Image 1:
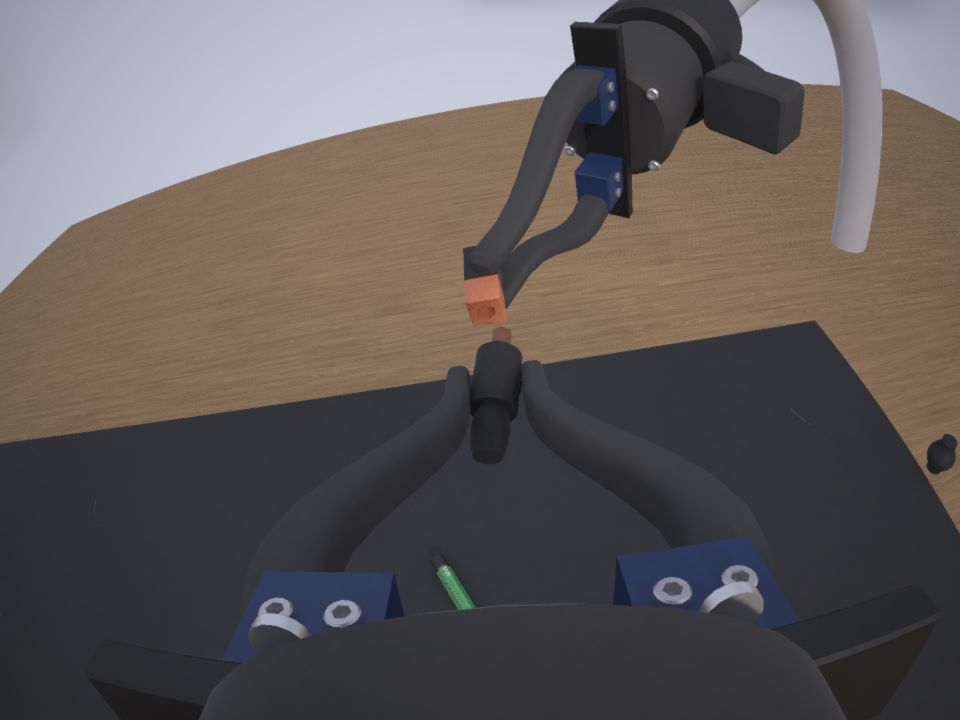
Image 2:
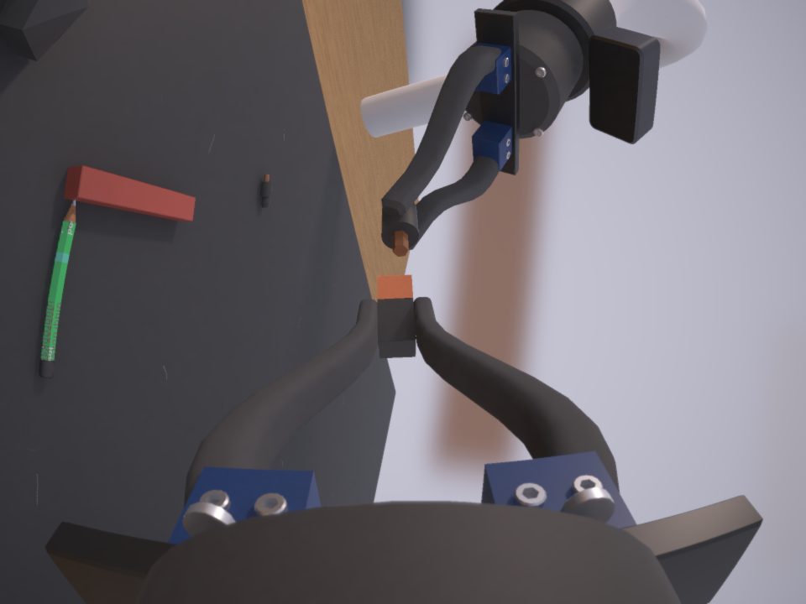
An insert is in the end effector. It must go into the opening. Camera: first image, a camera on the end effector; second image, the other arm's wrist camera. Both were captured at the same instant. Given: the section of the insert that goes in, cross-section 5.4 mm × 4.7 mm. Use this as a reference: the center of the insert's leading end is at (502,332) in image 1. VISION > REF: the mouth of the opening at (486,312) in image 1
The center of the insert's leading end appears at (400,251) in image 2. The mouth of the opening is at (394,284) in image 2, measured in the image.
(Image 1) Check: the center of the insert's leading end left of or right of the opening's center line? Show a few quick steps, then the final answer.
Leading end at (502,332), opening at (486,312)
Gap along the axis ≈ 10.3 mm
Pushed straight in, it lands at (499,304)
Its miss has a component of 13.8 px right
Scale that way ≈ 3.52 px/mm
Offset = 13.8 / 3.52 = 3.9 mm
=> right
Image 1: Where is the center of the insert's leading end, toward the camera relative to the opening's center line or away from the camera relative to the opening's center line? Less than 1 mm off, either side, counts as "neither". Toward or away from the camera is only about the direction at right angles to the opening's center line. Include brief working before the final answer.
Image 1: leading end at (502,332), opening at (486,312)
Image 2: leading end at (400,251), opening at (394,284)
Let g be the gap along the axis, d the offset away from image 1's camera, and s the offset to the right in image 1
s ≈ 3.9 mm
In image 1 it looks 5.7 mm out along the axis: 0.74 g + 0.68 d - 0.01 s = 5.7
In image 2 it looks 2.2 mm across the axis (right is positive): -0.99 d - 0.14 s = 2.2
Solving: g = 10.3 mm, d = -2.8 mm
=> toward
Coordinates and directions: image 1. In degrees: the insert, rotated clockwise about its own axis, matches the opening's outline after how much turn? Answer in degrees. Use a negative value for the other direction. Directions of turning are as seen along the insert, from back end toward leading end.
-8
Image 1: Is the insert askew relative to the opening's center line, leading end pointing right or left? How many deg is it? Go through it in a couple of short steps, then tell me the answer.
Leading end at (502,332)
30 mm back along its center line: (490,430)
If it were straight, that would be at (511,429)
The difference has a component of 20.9 px left
At about 4.23 px/mm, that's 20.9 / 4.23 = 4.9 mm
Its back end leans asin(4.9 / 30) = 9° that way, so its leading end points right
=> 9 deg right
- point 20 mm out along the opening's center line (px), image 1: (490,368)
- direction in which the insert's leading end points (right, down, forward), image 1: [0.12, -0.80, 0.59]
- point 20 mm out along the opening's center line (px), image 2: (393,239)
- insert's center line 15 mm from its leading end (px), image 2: (399,224)
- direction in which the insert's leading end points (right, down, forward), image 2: [0.02, 0.71, -0.71]
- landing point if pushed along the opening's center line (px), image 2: (401,275)
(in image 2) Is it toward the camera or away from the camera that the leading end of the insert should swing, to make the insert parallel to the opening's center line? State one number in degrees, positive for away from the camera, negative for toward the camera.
+9
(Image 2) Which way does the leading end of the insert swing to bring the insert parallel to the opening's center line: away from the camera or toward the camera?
away
